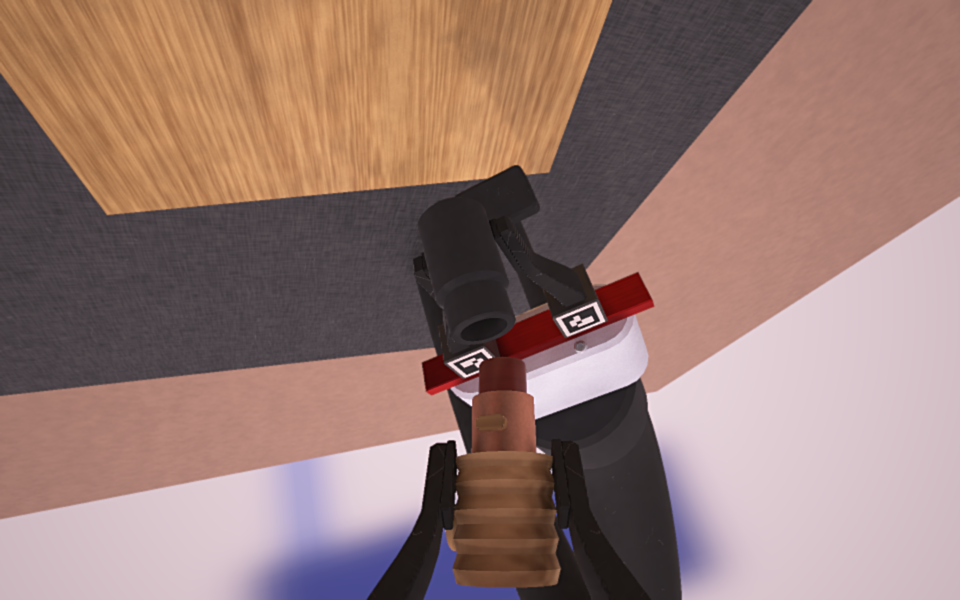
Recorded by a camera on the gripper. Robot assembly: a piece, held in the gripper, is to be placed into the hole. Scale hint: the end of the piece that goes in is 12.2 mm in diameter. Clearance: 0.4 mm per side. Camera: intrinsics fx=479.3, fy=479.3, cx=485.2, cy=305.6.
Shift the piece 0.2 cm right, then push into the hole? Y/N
No. That move goes the wrong way. Swing the piece's rear end 15.0 degrees right, pivoting on its tip. Shift the piece 0.2 cm left. Then guide it straight in.

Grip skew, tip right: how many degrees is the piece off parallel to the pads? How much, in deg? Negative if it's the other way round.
0.2
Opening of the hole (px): [483, 329]
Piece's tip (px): [502, 364]
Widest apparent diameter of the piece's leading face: 45 px
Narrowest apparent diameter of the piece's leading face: 15 px
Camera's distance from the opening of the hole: 12.8 cm
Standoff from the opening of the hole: 1.1 cm
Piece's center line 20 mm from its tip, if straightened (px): [525, 440]
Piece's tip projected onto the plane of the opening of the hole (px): [491, 327]
